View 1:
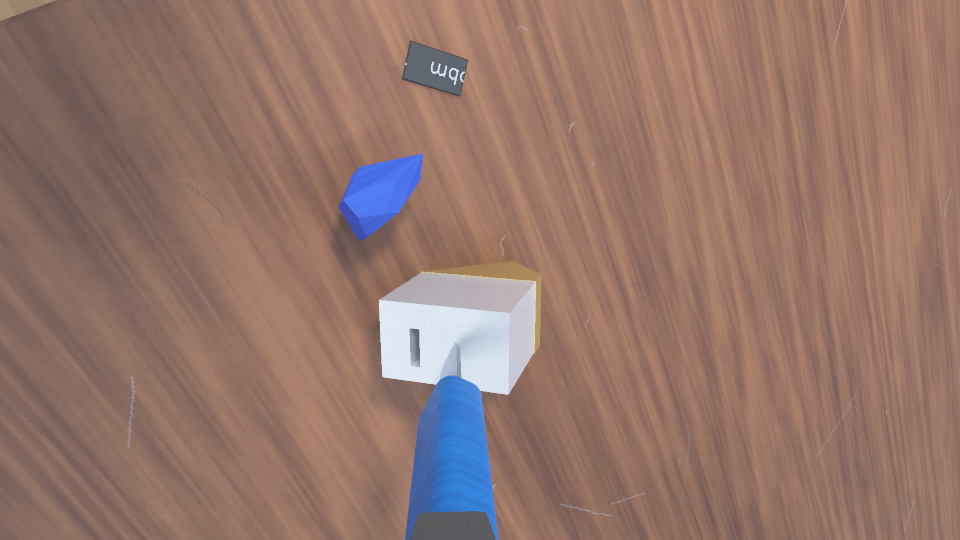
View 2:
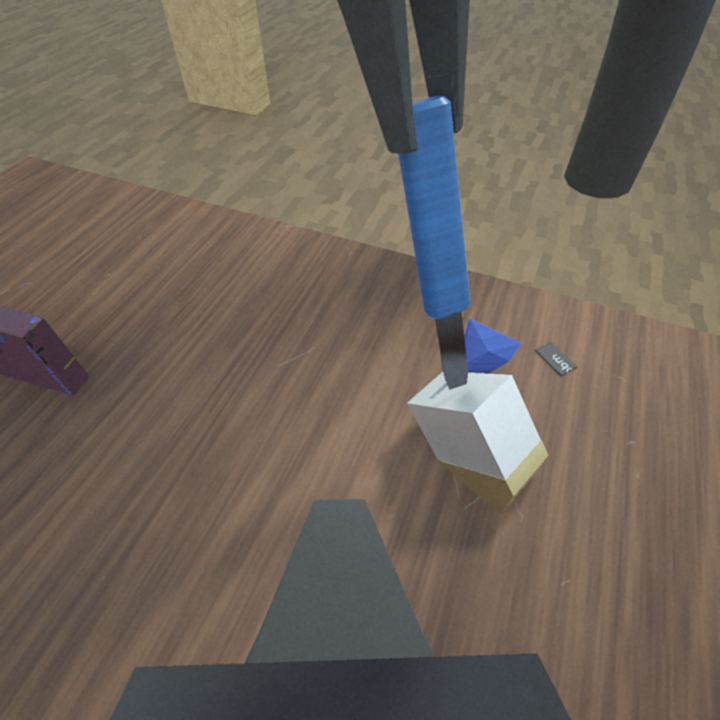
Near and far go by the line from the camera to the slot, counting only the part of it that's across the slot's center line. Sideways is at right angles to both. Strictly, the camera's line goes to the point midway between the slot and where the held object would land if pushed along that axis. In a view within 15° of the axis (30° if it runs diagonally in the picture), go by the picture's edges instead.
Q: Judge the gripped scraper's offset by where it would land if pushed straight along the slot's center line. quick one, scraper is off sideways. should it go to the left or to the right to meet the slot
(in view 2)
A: to the left
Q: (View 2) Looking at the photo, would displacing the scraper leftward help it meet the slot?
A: Yes
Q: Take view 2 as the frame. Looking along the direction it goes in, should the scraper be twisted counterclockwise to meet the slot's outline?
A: Yes.
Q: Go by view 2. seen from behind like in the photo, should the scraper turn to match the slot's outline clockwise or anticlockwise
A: anticlockwise
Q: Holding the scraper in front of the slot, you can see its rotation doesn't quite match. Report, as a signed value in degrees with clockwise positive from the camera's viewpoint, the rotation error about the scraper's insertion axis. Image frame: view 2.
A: +26.9 degrees
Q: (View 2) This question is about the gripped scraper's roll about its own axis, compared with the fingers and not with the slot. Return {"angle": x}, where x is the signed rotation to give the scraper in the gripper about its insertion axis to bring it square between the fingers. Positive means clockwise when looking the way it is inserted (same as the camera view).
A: {"angle": -26.9}
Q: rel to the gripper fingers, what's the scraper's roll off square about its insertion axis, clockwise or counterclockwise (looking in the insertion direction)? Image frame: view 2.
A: clockwise
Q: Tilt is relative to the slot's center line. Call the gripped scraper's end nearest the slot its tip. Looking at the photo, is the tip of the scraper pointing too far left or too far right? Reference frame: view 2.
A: It's pointing too far left.
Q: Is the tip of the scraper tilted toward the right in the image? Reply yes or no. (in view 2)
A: no
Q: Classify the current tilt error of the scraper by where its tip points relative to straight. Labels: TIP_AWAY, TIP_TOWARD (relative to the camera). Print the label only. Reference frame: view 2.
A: TIP_AWAY
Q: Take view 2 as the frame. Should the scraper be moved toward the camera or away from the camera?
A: away from the camera
